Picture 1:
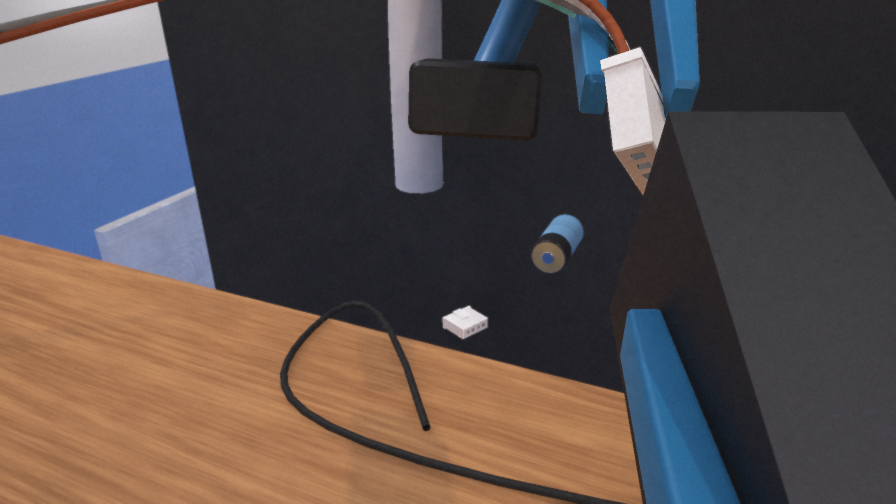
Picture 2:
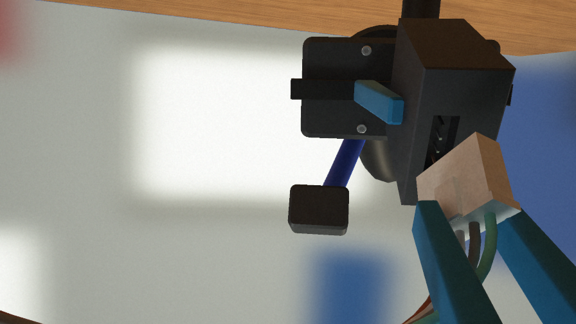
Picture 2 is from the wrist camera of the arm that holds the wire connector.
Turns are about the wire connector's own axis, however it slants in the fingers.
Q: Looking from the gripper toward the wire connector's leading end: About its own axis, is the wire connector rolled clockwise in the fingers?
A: yes
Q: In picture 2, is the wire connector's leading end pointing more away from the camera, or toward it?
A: away
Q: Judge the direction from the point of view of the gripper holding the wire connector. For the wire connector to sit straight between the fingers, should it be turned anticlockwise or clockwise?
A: anticlockwise
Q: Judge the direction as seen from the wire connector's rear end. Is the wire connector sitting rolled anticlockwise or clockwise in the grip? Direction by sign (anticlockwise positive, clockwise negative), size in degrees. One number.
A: -26.2
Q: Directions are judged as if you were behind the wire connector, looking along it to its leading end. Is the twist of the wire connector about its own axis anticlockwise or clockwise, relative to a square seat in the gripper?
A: clockwise
